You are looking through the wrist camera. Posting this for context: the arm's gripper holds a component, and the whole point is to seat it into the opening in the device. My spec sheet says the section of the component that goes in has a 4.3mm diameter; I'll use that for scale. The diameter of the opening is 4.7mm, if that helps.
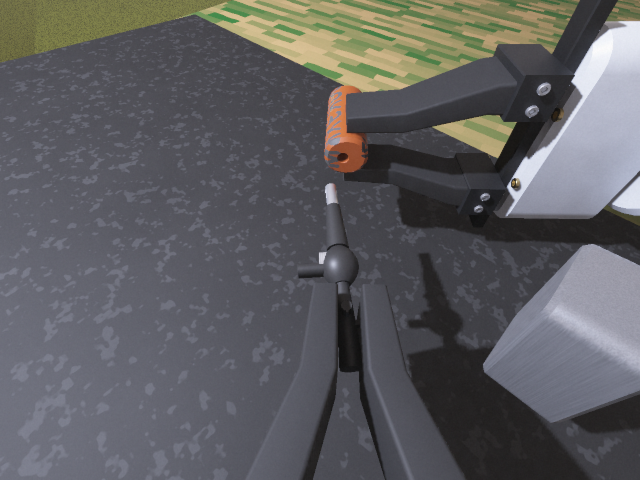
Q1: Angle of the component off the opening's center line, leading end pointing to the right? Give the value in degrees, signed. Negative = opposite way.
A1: -7
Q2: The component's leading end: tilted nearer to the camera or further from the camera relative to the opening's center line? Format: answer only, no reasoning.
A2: Nearer
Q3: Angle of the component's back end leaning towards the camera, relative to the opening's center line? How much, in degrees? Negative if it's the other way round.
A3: -3
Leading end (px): [330, 187]
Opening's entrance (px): [343, 157]
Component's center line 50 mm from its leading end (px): [344, 307]
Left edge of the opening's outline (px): [337, 157]
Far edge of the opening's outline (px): [342, 162]
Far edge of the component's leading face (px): [330, 191]
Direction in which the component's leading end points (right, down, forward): [-0.06, -0.81, 0.59]
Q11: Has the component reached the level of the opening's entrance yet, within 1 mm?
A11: No
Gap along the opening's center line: 19 mm
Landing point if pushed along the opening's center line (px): [332, 157]
